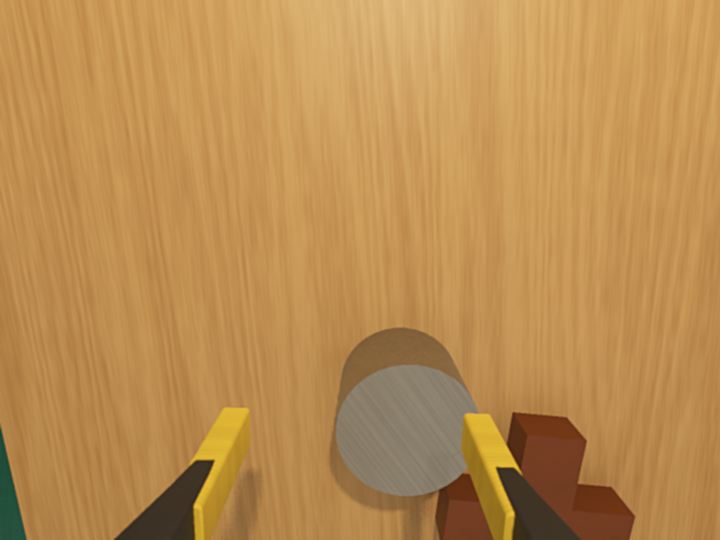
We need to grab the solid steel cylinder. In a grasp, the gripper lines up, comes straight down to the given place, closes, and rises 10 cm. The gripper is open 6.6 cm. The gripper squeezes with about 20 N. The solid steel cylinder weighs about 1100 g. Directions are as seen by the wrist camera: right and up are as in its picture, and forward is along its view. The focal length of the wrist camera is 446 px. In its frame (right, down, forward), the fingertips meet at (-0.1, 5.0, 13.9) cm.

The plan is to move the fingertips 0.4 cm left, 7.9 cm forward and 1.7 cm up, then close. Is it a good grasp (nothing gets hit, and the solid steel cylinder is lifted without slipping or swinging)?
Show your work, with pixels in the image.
Open fingertips: (282, 335) and (417, 338)
Their height above the table: 1.2 cm
Way in: a finger hits the solid steel cylinder at (429, 366).
Answer: No.
